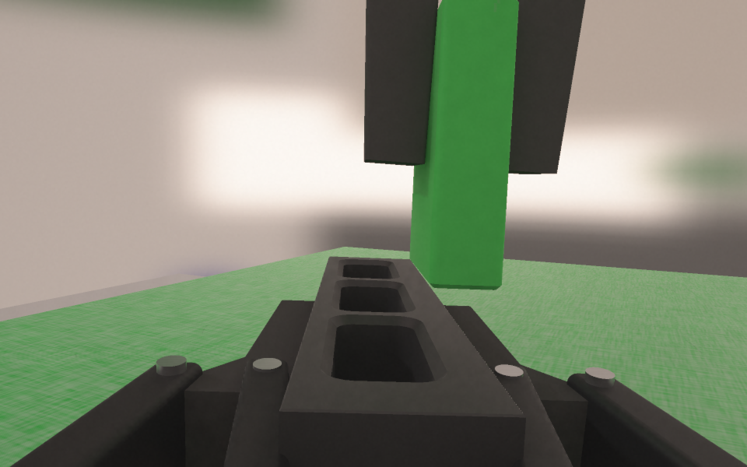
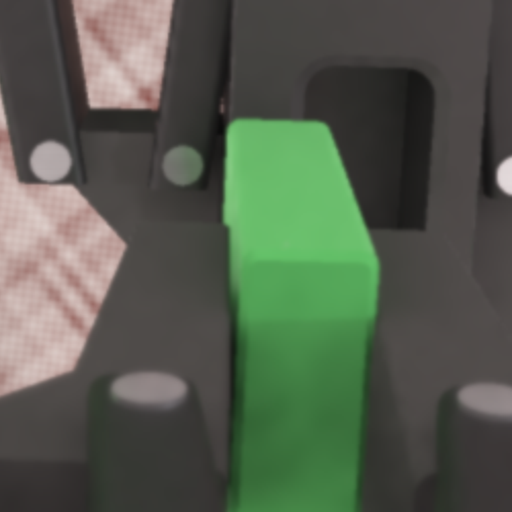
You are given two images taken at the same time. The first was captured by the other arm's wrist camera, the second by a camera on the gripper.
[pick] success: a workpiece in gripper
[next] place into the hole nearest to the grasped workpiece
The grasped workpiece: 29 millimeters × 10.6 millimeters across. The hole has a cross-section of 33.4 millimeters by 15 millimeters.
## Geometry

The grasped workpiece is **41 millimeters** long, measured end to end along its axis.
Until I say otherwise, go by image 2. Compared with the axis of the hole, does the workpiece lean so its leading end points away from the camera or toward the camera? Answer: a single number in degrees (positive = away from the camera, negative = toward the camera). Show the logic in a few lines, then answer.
Leading end at (272, 251)
30 mm back along its center line: (292, 371)
If it were straight, that would be at (292, 367)
The difference has a component of 3.8 px away from the camera
At about 10.91 px/mm, that's 3.8 / 10.91 = 0.3 mm
Its rear end leans asin(0.3 / 30) = 1° that way, so its leading end points toward the camera
Answer: -1

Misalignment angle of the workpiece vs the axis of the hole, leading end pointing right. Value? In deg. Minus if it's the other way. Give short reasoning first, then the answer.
Leading end at (272, 251)
30 mm back along its center line: (292, 371)
If it were straight, that would be at (292, 367)
The difference has a component of 1.3 px left
At about 11.7 px/mm, that's 1.3 / 11.7 = 0.1 mm
Its rear end leans asin(0.1 / 30) = 0° that way
Answer: 0

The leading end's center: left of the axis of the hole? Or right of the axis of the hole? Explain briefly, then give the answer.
Leading end at (272, 251), hole at (364, 212)
Gap along the axis ≈ 11.7 mm
Pushed straight in, it lands at (266, 218)
Its miss has a component of 96.0 px left
Scale that way ≈ 8.77 px/mm
Offset = 96.0 / 8.77 = 10.9 mm
Answer: left
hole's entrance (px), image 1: (379, 341)
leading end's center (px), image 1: (448, 274)
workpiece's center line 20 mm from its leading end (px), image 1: (455, 153)
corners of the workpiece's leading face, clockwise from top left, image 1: (412, 262), (459, 263), (497, 290), (433, 288)
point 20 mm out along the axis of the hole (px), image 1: (384, 222)
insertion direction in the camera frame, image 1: [-0.04, 0.99, 0.09]
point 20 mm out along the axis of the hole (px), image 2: (388, 272)
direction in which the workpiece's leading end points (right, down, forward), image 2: [-0.06, -0.22, 0.97]
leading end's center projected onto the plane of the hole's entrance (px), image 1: (445, 342)

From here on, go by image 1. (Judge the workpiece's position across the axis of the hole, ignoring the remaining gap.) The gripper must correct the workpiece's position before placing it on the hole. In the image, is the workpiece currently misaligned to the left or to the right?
To the right

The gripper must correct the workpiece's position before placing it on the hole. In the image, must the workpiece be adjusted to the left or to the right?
To the left

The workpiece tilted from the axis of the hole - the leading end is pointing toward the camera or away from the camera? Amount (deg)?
1° toward

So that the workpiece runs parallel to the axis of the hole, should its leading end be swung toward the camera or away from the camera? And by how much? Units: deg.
1° away
